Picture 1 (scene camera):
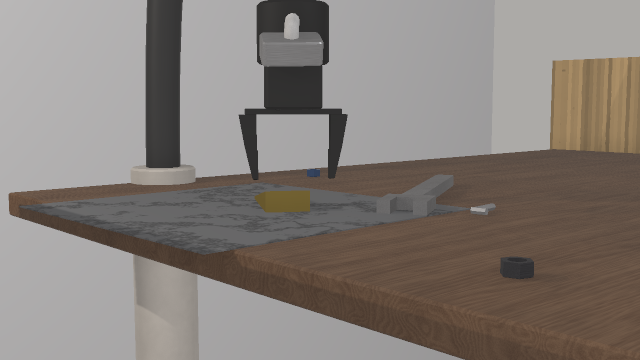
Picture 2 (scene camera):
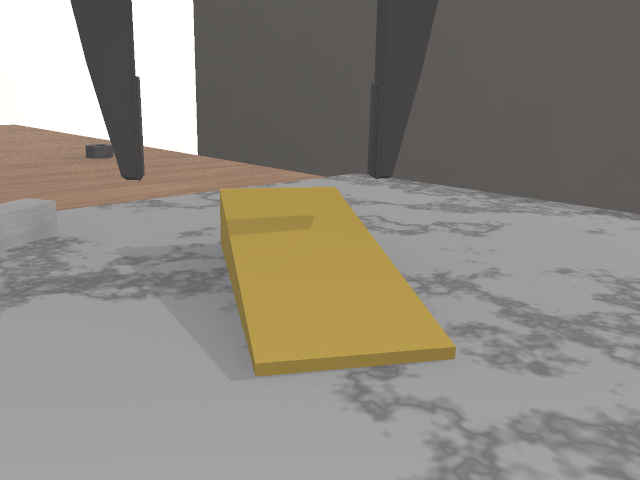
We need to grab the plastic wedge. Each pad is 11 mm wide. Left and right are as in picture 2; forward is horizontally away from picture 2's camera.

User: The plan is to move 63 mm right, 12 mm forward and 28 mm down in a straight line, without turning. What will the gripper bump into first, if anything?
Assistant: The plastic wedge
